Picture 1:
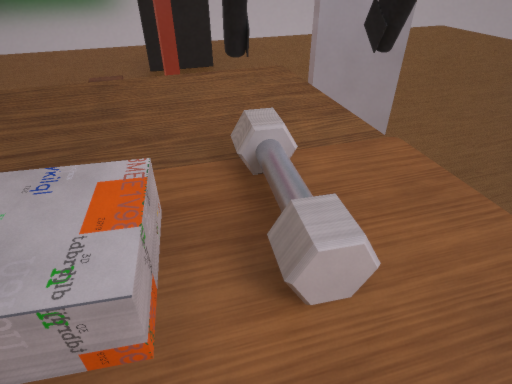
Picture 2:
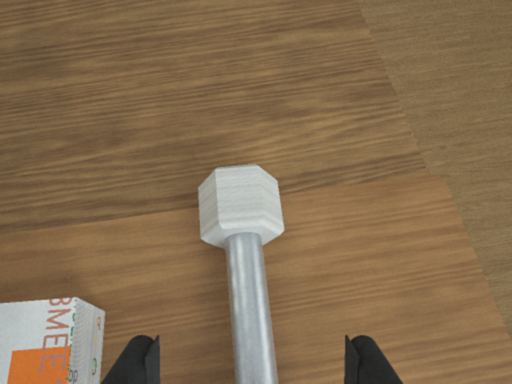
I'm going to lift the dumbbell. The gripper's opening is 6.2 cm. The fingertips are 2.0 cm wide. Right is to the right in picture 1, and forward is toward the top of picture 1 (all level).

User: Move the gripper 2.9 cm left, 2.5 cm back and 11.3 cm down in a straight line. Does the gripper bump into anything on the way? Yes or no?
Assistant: Yes
